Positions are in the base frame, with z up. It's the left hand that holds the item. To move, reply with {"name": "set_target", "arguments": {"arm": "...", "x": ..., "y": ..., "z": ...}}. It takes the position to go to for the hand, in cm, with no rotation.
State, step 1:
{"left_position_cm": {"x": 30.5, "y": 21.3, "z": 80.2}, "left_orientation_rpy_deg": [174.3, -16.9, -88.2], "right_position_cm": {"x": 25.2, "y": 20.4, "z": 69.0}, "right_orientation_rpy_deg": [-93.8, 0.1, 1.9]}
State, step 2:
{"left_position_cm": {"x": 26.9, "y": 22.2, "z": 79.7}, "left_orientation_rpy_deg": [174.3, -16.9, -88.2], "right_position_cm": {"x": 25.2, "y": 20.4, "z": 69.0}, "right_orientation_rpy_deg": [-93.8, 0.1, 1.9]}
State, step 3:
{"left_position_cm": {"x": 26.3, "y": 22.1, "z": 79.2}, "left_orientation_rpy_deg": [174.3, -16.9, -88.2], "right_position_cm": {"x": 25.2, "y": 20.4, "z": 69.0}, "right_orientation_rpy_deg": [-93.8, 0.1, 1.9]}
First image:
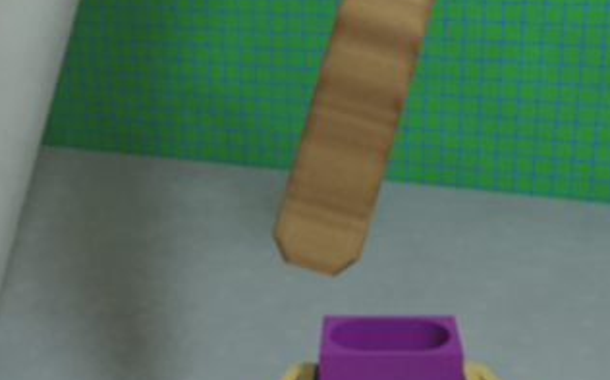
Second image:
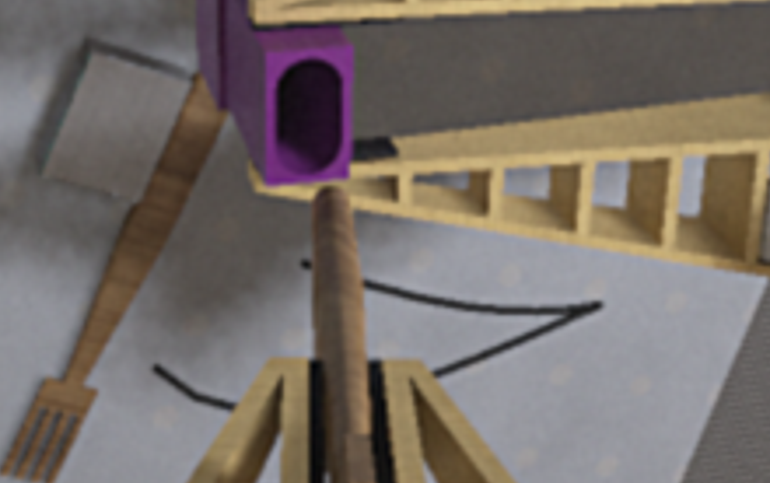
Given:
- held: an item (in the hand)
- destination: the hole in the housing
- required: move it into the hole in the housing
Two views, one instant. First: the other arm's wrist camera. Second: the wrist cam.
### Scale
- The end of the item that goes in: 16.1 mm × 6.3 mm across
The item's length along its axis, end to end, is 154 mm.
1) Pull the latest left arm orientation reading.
[174.3, -16.9, -88.2]

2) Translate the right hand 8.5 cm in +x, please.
{"name": "set_target", "arguments": {"arm": "right", "x": 33.7, "y": 20.4, "z": 69.0}}
